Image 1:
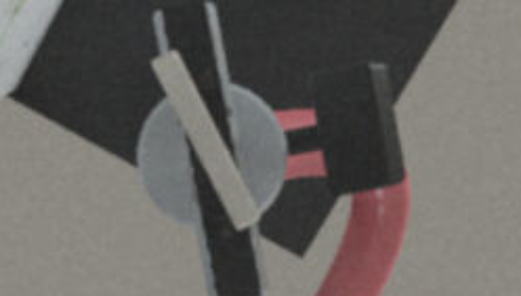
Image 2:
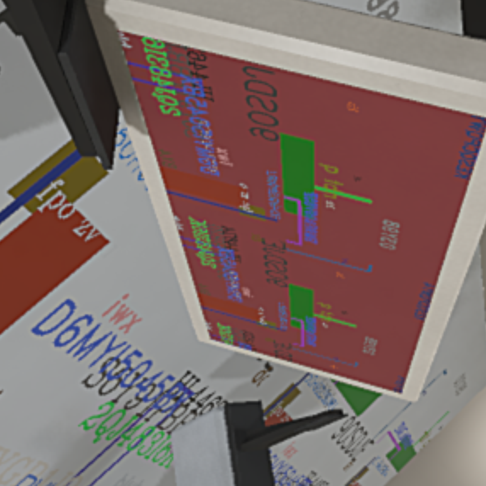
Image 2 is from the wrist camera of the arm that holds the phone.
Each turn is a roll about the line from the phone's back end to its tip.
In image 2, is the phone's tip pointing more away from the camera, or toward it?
away

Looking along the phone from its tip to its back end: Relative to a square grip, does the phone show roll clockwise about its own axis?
no
